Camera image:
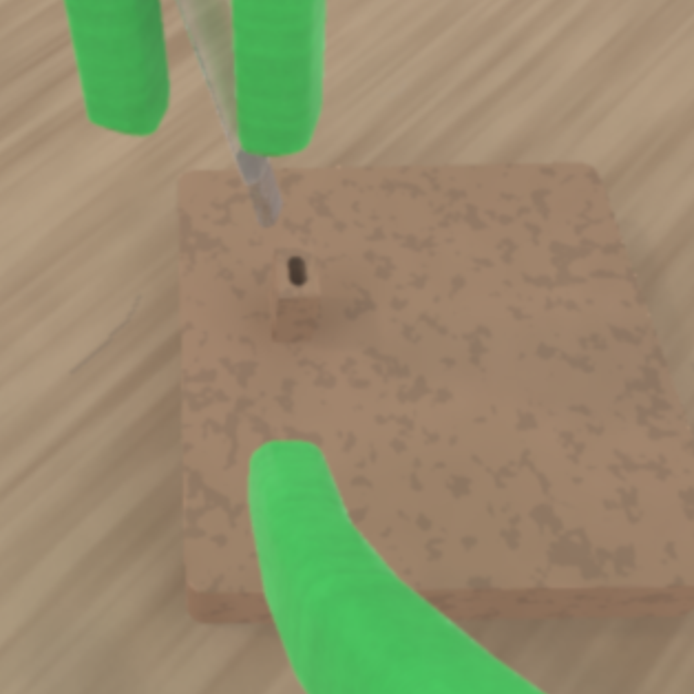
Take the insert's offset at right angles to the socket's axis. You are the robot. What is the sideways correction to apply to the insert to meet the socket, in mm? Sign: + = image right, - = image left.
+4.2 mm
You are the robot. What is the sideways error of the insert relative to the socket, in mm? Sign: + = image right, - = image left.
-4.2 mm
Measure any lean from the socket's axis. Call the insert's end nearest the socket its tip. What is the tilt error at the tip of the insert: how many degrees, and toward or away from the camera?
7° toward the camera
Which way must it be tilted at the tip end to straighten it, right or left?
left
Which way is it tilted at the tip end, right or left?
right
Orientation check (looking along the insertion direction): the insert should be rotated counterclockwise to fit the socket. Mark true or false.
True
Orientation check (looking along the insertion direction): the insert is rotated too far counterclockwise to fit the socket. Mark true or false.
False
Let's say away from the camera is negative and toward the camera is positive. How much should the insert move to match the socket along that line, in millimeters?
-5.7 mm
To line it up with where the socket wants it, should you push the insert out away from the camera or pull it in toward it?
Push out
